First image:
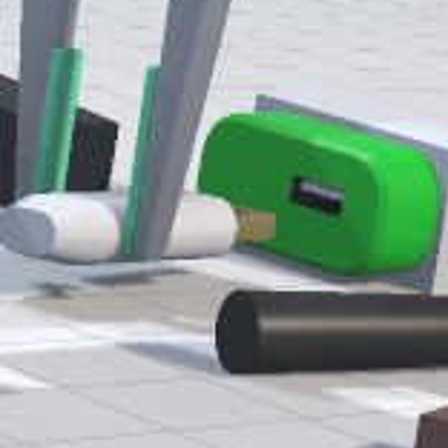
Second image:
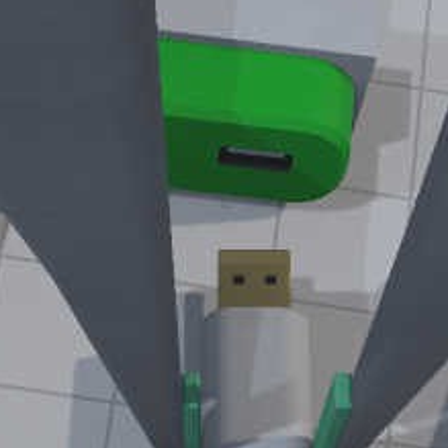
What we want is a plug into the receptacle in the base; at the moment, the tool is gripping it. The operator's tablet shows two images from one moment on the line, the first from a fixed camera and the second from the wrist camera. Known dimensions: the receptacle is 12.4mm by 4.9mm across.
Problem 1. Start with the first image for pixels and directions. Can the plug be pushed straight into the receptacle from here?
No. Swing the plug's tail end 5° away from the camera, pivoting on its tip. Turn it 3° clockwise, as seen from its tail end. Shift the plug 3.8 mm up in the image. Then slide it straight in.
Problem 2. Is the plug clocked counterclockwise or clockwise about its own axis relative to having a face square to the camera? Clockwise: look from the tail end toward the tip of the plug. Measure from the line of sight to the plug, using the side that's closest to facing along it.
Clockwise
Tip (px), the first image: (248, 221)
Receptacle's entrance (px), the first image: (316, 196)
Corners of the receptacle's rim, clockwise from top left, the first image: (294, 174), (344, 190), (339, 218), (289, 202)
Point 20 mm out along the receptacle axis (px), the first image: (227, 199)
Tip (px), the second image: (253, 256)
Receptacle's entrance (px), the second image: (255, 159)
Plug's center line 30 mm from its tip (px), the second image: (256, 422)
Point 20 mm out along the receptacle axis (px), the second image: (245, 266)
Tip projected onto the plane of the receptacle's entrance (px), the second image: (260, 173)
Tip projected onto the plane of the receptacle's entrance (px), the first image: (318, 218)
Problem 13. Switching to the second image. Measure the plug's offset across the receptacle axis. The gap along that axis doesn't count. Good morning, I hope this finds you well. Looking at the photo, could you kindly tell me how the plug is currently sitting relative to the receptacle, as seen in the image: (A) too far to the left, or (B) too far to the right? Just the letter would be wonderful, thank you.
B
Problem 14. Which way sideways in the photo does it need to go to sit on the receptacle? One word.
left
